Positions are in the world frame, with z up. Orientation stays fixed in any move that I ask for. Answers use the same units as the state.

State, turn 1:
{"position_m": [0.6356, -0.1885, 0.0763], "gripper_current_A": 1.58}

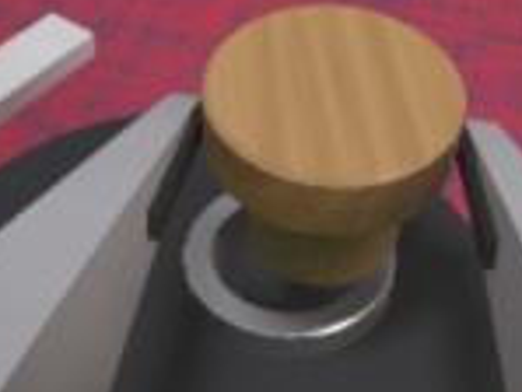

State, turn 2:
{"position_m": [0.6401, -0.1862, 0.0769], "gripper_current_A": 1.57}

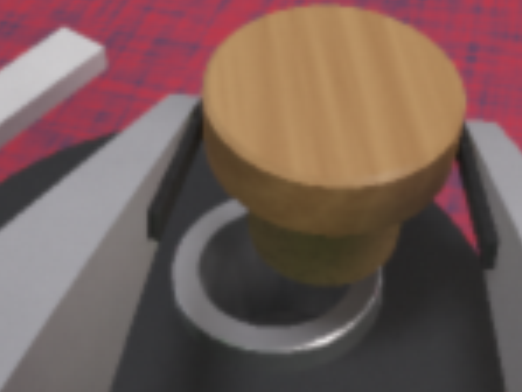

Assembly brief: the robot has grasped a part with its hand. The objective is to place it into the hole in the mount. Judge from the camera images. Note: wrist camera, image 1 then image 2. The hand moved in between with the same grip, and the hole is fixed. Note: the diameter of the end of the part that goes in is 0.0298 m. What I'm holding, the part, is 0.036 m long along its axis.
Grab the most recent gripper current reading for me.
1.57 A

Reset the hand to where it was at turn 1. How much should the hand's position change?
[-0.0045, -0.0023, -0.0006]

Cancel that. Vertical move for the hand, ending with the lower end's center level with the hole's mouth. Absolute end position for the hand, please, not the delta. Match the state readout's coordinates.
[0.6401, -0.1862, 0.0667]
